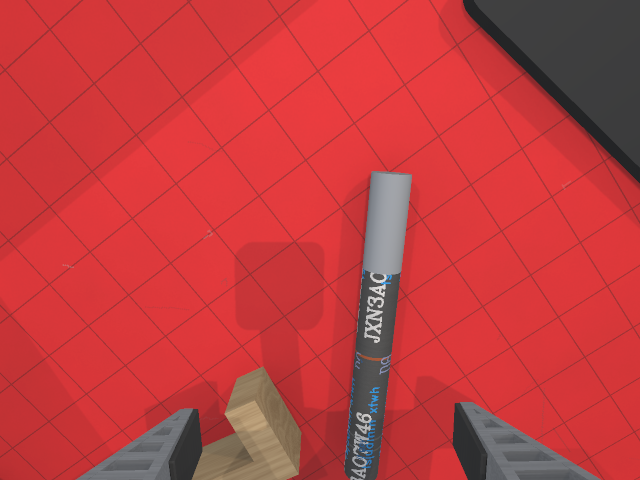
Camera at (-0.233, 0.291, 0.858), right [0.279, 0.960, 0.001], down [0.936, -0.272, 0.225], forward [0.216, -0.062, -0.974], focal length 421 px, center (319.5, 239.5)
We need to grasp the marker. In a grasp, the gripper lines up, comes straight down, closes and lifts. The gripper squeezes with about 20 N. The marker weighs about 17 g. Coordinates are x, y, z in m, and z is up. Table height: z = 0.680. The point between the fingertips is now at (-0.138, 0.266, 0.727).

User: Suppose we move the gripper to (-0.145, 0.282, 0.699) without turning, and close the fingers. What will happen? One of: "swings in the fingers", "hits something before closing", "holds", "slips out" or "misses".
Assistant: misses

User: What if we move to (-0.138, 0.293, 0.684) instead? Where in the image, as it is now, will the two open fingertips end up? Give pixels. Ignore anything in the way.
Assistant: (282, 352) and (482, 347)
